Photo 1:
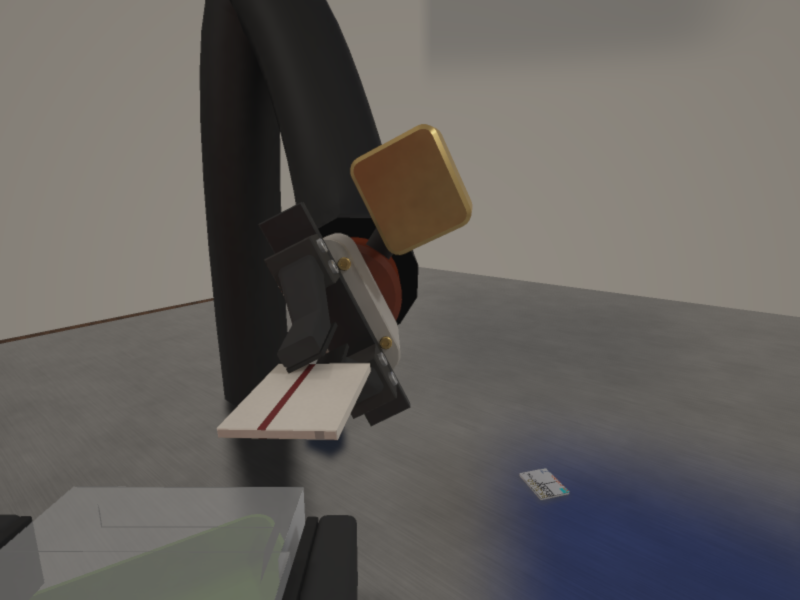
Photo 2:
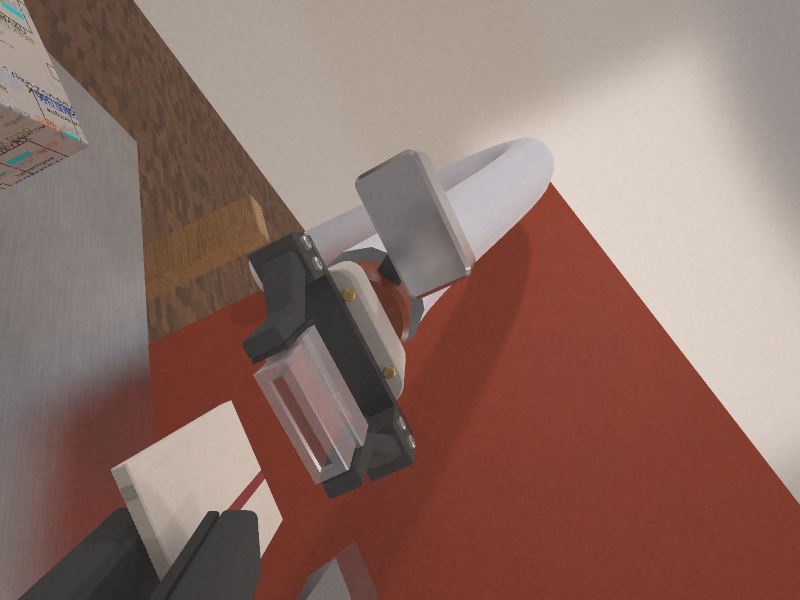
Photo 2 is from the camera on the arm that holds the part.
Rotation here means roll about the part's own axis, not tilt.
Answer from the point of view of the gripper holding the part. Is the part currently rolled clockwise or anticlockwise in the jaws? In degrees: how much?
Anticlockwise, 23 degrees

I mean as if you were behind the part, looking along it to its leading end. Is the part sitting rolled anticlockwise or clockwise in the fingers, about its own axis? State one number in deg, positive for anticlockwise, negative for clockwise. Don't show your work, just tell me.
+23

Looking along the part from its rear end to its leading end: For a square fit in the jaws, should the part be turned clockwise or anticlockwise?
Clockwise
